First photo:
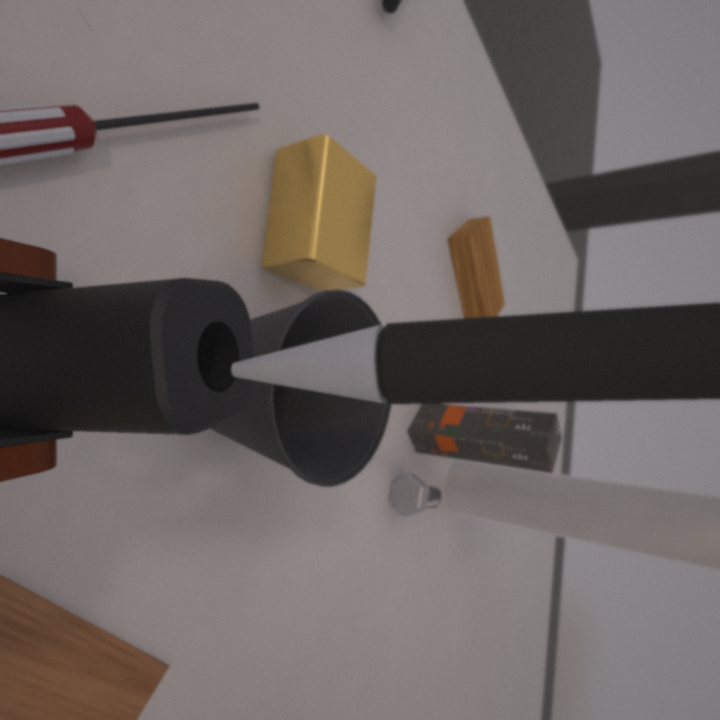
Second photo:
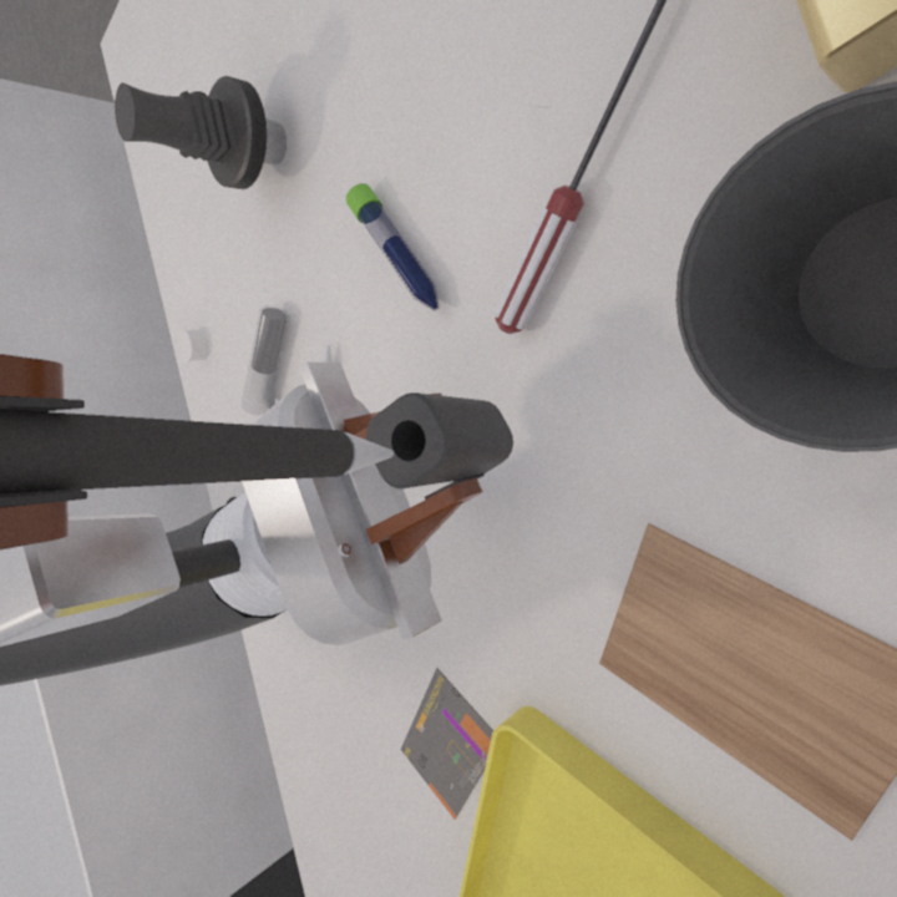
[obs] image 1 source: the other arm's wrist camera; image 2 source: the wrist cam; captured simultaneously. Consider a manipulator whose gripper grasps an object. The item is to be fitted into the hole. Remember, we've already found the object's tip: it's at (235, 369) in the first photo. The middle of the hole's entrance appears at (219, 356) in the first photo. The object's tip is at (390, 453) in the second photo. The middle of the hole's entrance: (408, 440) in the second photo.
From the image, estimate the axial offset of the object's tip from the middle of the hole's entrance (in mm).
5 mm

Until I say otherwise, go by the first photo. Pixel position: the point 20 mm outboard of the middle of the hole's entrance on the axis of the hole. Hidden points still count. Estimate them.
(338, 353)

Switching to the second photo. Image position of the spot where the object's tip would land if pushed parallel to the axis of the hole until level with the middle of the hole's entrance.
(400, 453)

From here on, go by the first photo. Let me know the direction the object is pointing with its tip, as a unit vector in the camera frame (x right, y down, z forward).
[-0.96, 0.04, 0.27]

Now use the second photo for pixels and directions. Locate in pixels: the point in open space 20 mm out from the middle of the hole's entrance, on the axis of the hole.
(363, 441)

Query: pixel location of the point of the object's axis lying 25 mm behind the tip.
(330, 453)

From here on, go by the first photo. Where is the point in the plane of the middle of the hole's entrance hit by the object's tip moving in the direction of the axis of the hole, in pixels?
(205, 370)

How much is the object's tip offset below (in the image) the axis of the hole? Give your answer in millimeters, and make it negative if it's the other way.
2

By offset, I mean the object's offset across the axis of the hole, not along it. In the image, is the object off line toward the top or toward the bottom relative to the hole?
Toward the bottom

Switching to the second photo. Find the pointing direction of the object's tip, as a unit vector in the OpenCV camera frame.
[0.46, 0.01, 0.89]

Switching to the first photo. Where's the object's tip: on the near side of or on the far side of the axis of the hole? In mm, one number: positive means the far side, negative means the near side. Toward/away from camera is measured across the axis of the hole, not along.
-4

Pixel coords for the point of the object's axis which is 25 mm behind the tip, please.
(402, 363)

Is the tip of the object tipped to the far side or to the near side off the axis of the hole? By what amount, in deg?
Near side, 2 degrees

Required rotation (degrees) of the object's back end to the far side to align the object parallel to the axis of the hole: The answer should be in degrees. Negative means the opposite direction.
-2

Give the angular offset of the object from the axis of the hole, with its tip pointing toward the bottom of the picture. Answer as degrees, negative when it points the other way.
1
